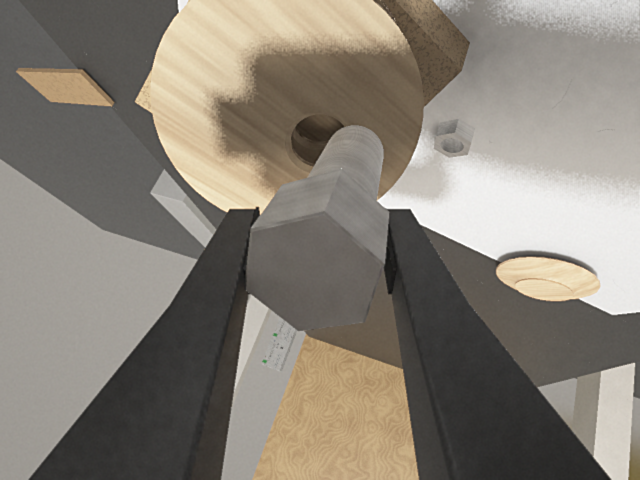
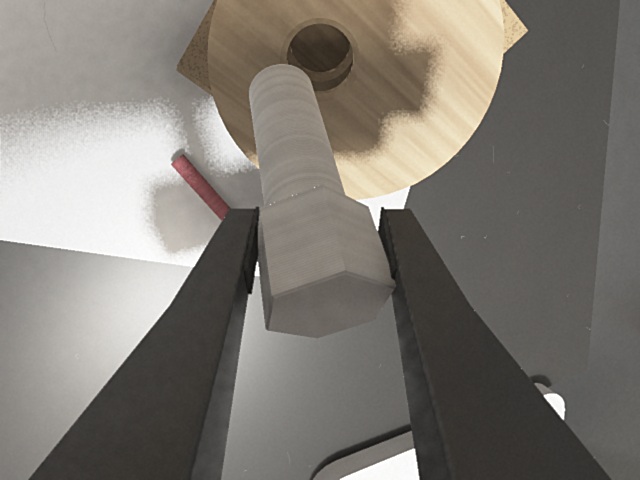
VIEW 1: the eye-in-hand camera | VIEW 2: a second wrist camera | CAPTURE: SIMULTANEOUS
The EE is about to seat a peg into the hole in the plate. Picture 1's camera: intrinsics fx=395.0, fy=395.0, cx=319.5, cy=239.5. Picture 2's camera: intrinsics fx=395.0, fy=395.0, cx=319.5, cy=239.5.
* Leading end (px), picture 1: (354, 154)
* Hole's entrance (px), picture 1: (319, 144)
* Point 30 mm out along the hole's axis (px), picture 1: (319, 190)
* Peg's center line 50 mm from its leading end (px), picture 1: (330, 220)
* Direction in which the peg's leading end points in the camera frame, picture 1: [0.19, -0.49, 0.85]
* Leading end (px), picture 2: (281, 94)
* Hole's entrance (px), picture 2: (320, 62)
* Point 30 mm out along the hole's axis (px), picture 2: (320, 100)
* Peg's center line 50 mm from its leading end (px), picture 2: (309, 219)
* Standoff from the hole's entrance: 15.0 mm
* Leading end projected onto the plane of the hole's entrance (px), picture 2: (284, 76)
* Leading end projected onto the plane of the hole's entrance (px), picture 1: (352, 133)

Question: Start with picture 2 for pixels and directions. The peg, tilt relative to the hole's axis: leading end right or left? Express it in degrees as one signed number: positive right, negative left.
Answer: -12

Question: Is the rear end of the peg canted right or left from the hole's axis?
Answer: Right

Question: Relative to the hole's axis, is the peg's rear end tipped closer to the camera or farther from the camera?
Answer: Farther

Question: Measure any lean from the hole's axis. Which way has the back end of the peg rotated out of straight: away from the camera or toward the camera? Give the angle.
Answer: Away from the camera, 10°

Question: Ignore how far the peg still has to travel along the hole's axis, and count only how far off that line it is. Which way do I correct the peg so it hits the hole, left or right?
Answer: right

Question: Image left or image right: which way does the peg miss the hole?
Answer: Image left

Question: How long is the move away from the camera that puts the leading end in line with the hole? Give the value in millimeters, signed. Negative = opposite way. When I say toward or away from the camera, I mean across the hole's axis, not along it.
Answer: -6.0
